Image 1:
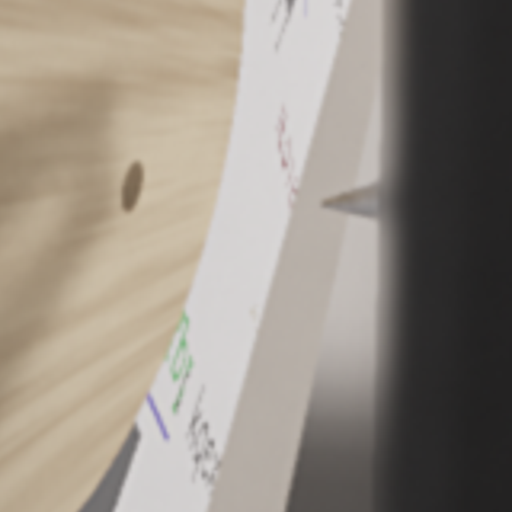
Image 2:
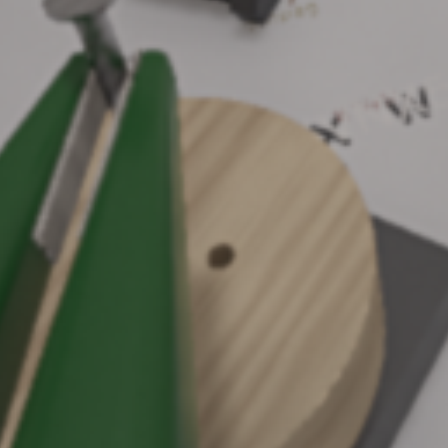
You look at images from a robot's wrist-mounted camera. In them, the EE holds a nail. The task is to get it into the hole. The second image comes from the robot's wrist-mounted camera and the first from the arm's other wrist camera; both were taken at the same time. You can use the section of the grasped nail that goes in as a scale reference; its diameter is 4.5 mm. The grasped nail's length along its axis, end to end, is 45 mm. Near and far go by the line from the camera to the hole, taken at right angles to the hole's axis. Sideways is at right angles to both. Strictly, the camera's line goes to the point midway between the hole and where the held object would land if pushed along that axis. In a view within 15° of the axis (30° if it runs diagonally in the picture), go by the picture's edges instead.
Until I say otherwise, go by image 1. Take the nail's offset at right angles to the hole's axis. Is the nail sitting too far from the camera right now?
No

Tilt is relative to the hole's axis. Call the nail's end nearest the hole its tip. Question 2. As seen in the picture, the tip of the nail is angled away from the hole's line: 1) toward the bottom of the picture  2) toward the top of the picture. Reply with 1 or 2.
1
